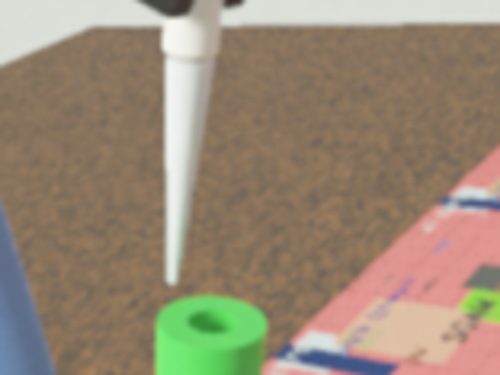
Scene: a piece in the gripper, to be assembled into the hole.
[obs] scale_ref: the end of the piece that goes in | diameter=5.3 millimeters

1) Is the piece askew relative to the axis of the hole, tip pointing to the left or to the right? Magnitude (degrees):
Left, 2.3°
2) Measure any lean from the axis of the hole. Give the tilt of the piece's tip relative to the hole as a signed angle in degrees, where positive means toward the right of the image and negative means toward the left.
-2.3°
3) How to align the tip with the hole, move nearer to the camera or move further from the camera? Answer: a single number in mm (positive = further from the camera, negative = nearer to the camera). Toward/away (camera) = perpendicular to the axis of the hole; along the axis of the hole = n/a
-6
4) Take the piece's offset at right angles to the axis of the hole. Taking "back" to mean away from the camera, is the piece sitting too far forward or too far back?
too far back
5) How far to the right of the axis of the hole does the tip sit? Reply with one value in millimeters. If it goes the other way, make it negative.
-5
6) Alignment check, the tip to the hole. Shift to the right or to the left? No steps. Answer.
Right
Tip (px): (173, 282)
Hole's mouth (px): (212, 321)
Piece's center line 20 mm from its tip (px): (185, 119)
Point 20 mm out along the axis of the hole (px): (220, 157)
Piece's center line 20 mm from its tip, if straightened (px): (178, 121)
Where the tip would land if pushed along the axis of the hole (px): (172, 295)
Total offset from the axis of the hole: 8 mm
